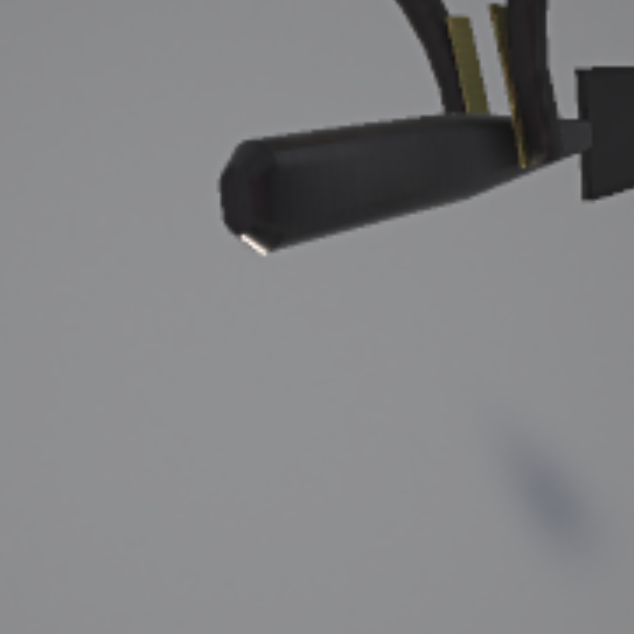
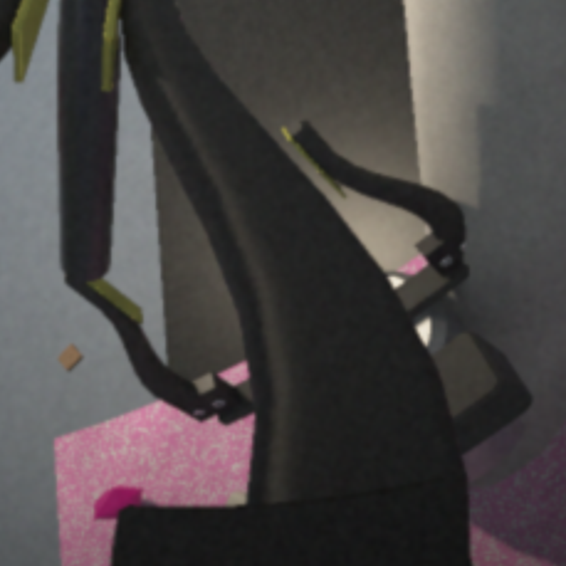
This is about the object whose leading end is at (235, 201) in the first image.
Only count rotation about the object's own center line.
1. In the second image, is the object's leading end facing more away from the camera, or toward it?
away
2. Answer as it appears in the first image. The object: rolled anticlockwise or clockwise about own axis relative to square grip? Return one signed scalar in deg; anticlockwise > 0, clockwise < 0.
-8
